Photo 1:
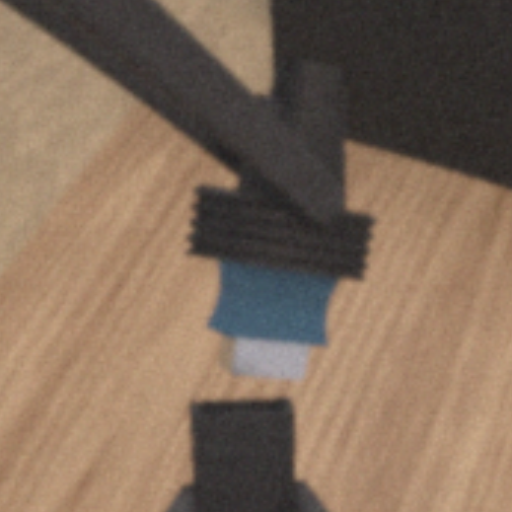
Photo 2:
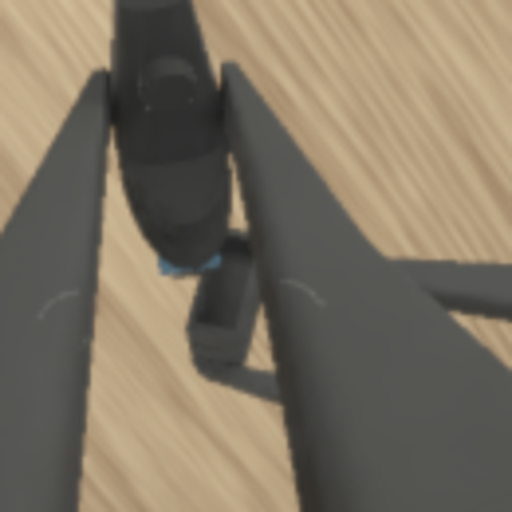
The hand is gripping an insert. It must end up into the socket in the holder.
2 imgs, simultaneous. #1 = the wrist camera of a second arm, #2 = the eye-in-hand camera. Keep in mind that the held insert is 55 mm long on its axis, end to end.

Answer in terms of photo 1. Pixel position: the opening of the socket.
(241, 406)
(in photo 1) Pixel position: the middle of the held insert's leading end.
(260, 373)
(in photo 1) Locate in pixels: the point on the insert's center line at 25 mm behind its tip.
(284, 233)
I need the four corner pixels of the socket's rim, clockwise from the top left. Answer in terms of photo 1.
(197, 402), (284, 399), (287, 410), (197, 414)
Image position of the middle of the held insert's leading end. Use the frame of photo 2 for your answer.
(183, 240)
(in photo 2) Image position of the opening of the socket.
(227, 281)
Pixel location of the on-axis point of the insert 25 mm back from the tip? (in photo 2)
(170, 138)
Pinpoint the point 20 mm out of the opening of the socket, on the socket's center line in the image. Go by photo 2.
(223, 233)
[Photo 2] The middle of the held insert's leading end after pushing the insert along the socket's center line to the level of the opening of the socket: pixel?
(184, 248)
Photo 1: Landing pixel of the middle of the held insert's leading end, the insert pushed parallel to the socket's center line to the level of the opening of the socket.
(261, 392)
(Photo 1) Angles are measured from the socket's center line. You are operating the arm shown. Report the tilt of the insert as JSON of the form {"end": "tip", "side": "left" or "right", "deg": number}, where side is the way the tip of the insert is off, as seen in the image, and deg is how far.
{"end": "tip", "side": "left", "deg": 11.9}
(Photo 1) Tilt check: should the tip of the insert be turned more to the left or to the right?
right
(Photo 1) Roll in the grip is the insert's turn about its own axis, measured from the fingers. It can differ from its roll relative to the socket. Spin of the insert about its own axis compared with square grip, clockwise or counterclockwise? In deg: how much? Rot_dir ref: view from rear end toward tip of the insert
6.0° counterclockwise
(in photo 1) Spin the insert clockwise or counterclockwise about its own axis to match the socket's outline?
clockwise
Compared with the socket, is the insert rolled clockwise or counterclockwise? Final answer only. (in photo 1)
counterclockwise
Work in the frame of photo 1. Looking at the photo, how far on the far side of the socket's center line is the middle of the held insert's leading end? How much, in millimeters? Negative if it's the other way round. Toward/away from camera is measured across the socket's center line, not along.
7.9
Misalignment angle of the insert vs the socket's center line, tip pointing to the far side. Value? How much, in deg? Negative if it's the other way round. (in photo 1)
-4.2
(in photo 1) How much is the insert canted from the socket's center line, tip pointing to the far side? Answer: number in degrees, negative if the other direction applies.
-4.2
